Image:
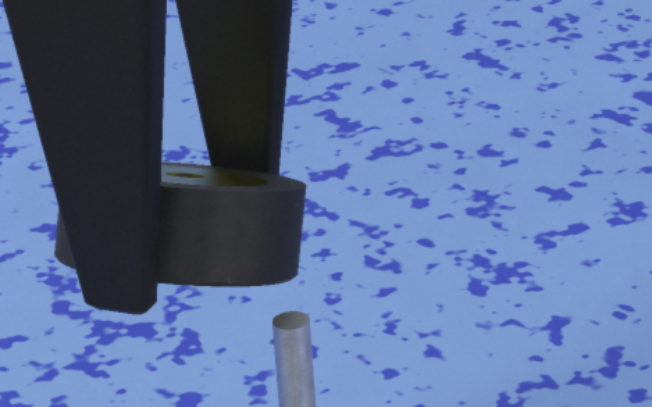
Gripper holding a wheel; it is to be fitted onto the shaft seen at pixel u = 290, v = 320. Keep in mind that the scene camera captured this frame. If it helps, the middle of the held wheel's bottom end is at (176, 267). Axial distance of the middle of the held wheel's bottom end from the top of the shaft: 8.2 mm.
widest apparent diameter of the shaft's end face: 38 px
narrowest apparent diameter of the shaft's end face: 18 px
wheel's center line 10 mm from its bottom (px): (181, 213)
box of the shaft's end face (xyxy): [272, 311, 309, 329]
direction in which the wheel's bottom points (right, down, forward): [-0.10, 0.99, 0.02]
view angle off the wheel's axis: 82°
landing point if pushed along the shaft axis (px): (180, 306)
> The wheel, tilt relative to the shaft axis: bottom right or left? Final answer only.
left
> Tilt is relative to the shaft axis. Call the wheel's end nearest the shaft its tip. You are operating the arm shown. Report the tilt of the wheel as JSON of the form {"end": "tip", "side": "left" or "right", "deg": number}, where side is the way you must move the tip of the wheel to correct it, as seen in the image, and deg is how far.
{"end": "tip", "side": "right", "deg": 10}
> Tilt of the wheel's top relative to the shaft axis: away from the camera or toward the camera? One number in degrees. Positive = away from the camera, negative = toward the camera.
+20
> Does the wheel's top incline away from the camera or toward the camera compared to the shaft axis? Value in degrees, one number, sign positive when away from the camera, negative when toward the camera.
+20
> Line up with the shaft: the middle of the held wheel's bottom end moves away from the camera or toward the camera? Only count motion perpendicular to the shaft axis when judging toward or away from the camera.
toward
